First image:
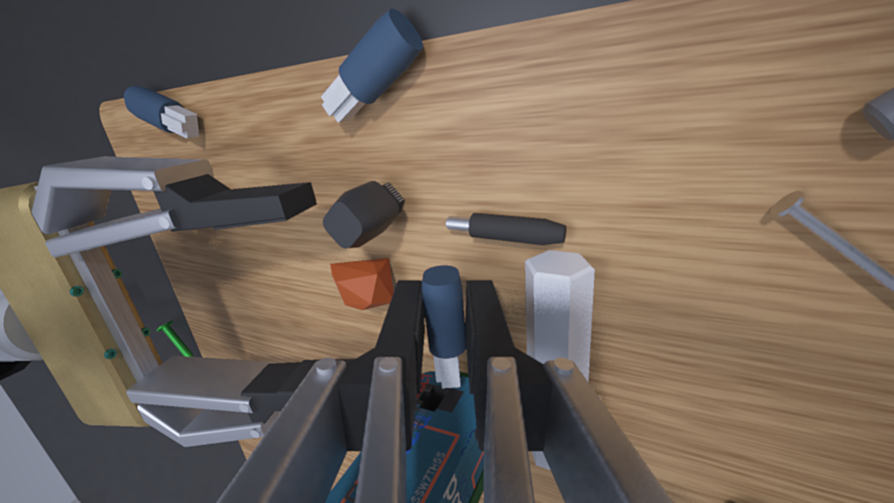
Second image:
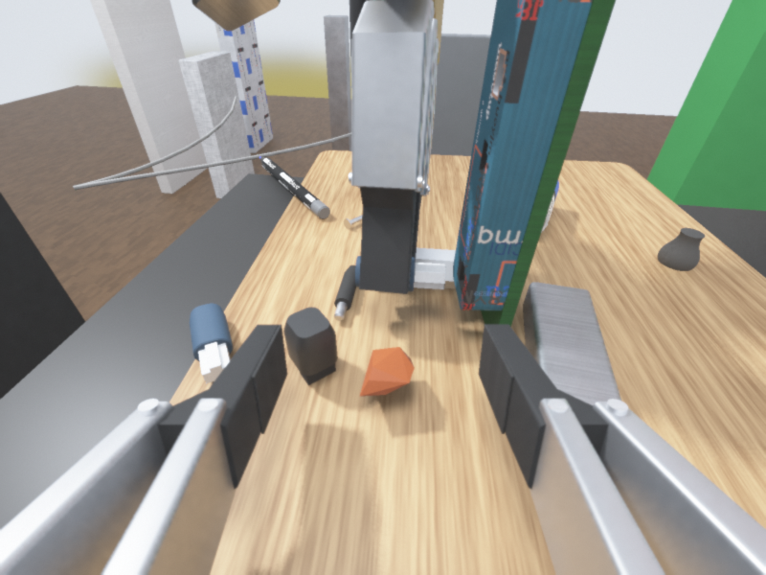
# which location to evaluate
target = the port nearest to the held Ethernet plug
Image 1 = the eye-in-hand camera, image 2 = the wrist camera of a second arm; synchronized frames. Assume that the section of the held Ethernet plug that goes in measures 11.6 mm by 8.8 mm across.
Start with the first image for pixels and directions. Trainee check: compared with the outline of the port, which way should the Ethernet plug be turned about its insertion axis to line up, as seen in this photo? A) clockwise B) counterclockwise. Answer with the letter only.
A
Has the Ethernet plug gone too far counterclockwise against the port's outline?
Yes
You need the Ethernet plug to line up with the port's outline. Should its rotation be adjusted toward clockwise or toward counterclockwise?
It should be adjusted toward clockwise.
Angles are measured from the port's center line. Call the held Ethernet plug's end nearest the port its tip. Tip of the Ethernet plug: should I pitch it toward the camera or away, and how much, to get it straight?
Toward, 2.3°
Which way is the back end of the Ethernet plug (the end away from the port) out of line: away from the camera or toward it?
Toward it
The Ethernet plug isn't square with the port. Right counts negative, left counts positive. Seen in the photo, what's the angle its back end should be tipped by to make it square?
4.7°
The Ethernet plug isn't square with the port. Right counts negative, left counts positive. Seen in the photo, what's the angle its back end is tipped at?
-4.7°
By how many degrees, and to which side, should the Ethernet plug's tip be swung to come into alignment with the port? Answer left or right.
4.7 degrees, right
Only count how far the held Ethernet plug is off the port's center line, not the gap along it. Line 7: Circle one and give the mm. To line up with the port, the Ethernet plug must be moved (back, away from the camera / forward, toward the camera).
Forward, toward the camera, 1.2 mm
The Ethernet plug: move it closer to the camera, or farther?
Closer
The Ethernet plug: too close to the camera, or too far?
Too far
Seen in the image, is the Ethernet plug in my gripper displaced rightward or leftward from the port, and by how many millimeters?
Rightward, 8.0 mm
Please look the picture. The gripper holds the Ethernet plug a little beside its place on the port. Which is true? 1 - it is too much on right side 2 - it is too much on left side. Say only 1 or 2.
1
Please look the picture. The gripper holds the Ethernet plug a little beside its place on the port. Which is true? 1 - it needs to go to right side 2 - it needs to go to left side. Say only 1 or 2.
2
